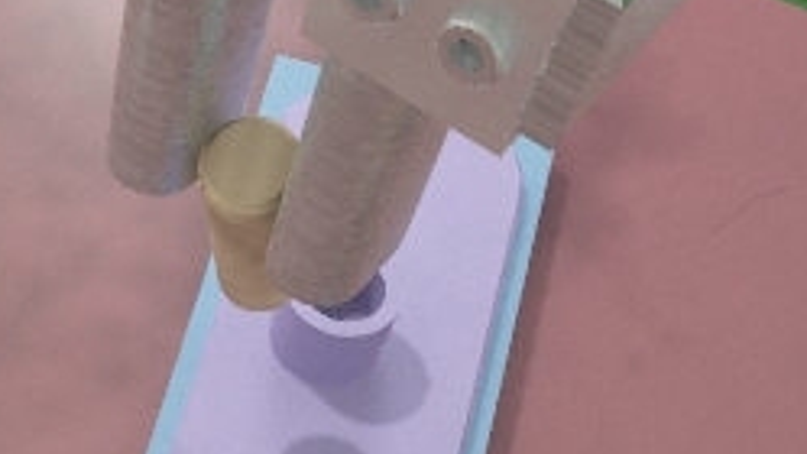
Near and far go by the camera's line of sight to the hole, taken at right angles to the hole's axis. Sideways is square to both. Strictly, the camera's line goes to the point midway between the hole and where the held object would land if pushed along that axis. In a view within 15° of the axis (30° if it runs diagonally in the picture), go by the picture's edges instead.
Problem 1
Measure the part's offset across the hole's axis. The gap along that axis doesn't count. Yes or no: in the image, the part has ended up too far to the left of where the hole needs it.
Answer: Yes
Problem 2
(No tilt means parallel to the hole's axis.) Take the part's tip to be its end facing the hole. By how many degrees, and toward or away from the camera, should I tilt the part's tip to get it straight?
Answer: 20 degrees, toward the camera.
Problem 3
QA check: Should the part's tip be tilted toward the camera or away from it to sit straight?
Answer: The tip should be tilted 20° toward the camera.
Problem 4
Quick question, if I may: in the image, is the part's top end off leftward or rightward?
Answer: It is off 6° leftward.
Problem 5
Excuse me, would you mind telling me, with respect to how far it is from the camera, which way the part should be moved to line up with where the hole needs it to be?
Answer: Farther from the camera
